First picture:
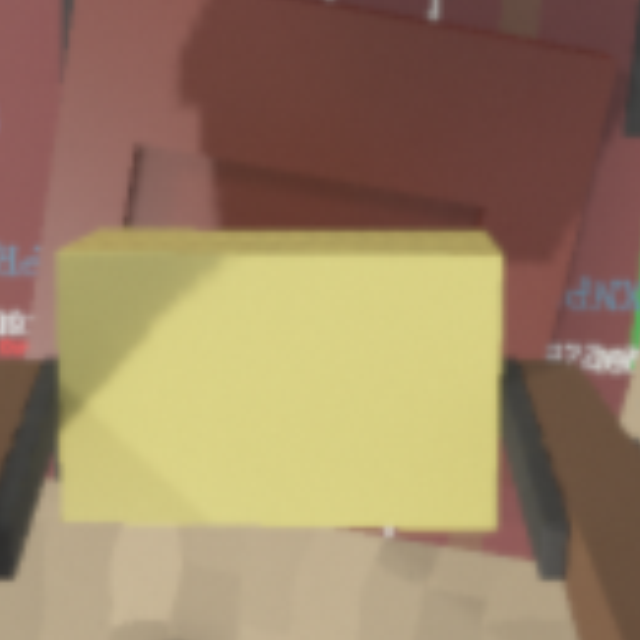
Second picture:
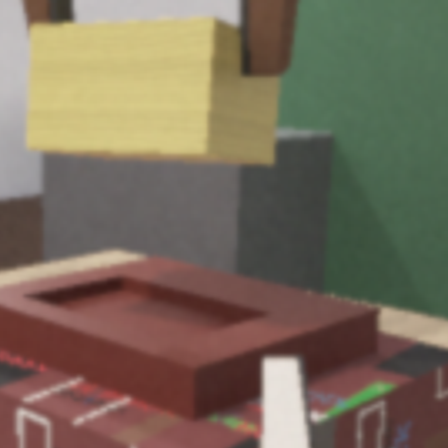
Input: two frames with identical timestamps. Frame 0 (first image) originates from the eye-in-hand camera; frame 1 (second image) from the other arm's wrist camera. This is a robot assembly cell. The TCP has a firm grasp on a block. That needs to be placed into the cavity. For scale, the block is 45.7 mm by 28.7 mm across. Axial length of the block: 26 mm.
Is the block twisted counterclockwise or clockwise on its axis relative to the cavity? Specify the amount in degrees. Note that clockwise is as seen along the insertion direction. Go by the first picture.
counterclockwise, 10.4 degrees
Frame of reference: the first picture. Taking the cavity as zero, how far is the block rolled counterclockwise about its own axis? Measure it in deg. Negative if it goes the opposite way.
10.4
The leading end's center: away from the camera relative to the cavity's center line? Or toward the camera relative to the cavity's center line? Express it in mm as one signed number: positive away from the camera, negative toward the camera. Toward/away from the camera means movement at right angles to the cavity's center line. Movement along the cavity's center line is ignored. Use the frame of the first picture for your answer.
-1.1
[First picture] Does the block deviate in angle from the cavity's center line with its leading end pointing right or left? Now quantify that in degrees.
right, 3.0 degrees
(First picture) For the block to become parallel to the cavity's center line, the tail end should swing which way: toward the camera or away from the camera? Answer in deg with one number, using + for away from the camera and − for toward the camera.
8.1
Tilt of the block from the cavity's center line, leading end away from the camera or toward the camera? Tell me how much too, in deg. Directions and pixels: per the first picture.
away, 8.1 degrees
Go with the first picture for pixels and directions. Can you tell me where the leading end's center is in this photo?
(291, 350)
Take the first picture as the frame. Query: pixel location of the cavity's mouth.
(290, 286)
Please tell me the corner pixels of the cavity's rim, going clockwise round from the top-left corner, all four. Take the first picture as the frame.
(135, 143), (485, 207), (437, 421), (101, 362)
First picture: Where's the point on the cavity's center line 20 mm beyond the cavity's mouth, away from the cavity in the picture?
(290, 327)
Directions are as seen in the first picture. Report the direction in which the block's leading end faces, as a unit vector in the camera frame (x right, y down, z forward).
[0.05, -0.16, 0.99]
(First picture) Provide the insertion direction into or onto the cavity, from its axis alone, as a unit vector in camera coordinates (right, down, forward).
[0.00, -0.30, 0.95]
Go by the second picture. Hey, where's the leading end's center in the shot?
(150, 157)
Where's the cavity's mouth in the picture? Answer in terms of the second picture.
(144, 304)
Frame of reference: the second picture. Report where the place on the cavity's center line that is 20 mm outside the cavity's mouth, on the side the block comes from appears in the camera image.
(145, 217)
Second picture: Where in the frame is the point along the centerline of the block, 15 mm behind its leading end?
(154, 86)
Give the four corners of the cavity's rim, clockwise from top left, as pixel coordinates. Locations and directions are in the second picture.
(20, 295), (122, 275), (273, 313), (173, 342)
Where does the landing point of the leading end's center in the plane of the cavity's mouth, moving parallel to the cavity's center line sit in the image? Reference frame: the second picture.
(147, 303)
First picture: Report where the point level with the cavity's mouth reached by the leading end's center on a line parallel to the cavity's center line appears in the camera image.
(291, 278)
